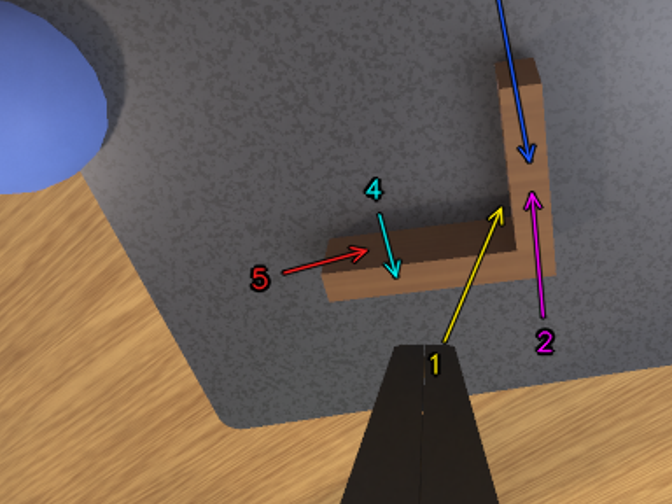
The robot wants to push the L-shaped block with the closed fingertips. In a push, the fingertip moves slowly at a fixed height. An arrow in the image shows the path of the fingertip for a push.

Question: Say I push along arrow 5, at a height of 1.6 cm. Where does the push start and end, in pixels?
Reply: From [283, 272] to [365, 250]

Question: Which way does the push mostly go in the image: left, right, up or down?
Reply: right

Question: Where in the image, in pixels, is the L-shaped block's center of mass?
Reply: [473, 216]

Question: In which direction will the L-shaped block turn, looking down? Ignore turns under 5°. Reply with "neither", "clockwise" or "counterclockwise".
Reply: neither
